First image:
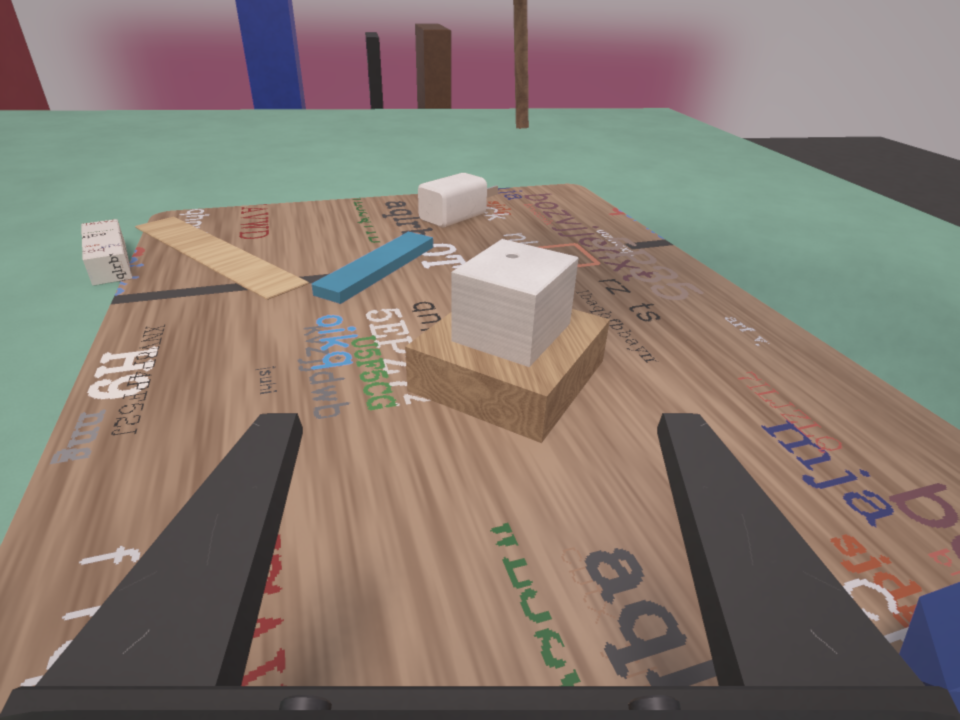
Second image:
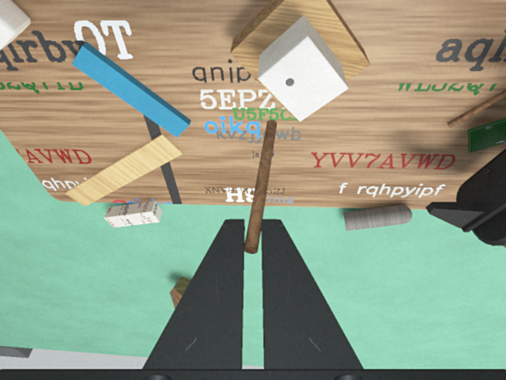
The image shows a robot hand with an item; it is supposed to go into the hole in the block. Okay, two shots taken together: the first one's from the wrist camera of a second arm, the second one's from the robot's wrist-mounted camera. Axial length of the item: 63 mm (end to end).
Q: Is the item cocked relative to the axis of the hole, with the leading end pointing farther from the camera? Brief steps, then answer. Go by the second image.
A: Leading end at (271, 123)
50 mm back along its center line: (256, 216)
If it were straight, that would be at (271, 212)
The difference has a component of 4.0 px farther from the camera
At about 1.8 px/mm, that's 4.0 / 1.8 = 2.2 mm
Its rear end leans asin(2.2 / 50) = 3° that way, so its leading end points closer to the camera
=> no
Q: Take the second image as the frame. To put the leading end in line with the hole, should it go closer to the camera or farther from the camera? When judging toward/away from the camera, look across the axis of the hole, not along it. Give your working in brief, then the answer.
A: The second image: leading end at (271, 123), hole at (289, 82)
The first image: leading end at (522, 127), hole at (512, 255)
Let g be the gap along the axis, d the offset away from the second image's camera, and s the offset to the right in the second image
s ≈ -9.3 mm
In the second image it looks 16.4 mm out along the axis: 0.49 g + 0.87 d + 0.05 s = 16.4
In the first image it looks 44.5 mm out along the axis: 0.92 g - 0.17 d - 0.35 s = 44.5
Solving: g = 43.8 mm, d = -5.3 mm
=> farther
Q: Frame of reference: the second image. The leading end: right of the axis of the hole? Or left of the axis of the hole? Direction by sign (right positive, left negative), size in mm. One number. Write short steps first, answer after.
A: Leading end at (271, 123), hole at (289, 82)
Gap along the axis ≈ 43.7 mm
Pushed straight in, it lands at (272, 74)
Its miss has a component of 17.2 px left
Scale that way ≈ 1.86 px/mm
Offset = 17.2 / 1.86 = 9.2 mm
=> -9.2
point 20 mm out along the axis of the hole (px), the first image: (515, 203)
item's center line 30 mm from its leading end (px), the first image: (520, 30)
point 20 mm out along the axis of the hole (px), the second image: (291, 103)
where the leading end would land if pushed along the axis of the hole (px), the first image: (514, 244)
